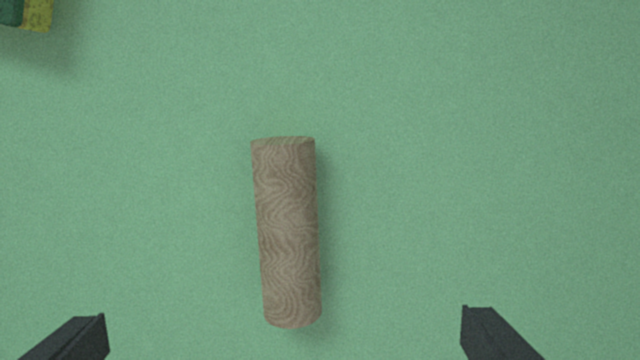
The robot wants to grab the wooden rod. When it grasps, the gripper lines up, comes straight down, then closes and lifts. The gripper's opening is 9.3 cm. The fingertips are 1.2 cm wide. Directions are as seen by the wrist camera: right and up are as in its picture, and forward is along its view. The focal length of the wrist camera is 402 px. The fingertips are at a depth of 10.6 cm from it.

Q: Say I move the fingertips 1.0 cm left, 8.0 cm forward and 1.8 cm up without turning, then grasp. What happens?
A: It slips out as the fingers close.

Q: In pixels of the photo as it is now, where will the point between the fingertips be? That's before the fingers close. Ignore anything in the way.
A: [279, 224]

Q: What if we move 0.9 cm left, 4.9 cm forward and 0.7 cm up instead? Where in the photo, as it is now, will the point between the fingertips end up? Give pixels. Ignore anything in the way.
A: [271, 263]

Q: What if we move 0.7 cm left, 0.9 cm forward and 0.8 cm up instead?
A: [262, 287]

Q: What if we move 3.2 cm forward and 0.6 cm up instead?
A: [292, 276]
